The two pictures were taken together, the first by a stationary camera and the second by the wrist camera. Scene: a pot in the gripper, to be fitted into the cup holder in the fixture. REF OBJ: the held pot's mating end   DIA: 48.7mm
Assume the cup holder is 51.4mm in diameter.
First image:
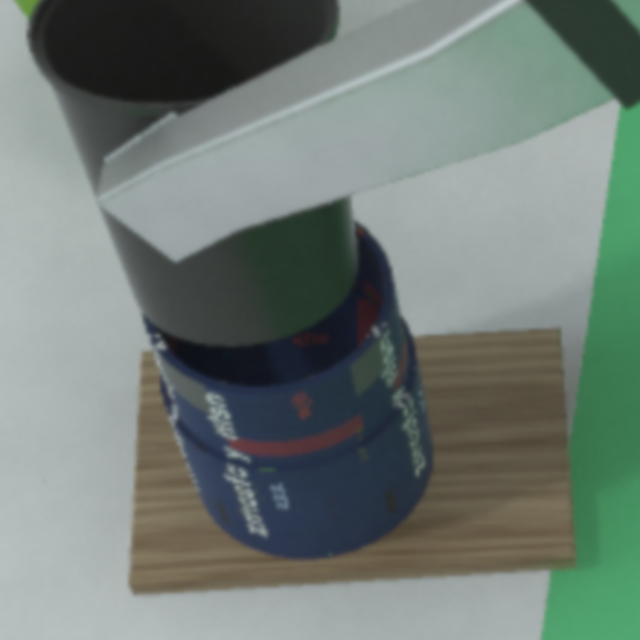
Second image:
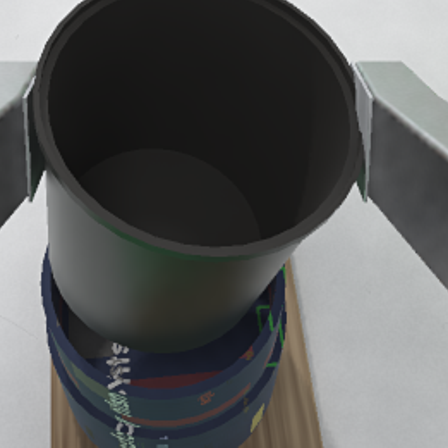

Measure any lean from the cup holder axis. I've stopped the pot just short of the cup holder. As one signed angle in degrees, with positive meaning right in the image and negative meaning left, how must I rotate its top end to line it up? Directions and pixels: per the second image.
-10°
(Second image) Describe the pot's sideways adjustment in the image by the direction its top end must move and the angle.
Left, 10°
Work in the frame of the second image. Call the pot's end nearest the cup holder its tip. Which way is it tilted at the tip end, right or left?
left
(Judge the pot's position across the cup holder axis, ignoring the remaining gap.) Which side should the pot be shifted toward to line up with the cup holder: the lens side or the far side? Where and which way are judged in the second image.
the lens side
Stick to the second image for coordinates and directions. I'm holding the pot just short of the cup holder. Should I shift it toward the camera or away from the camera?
I should shift it toward the camera.
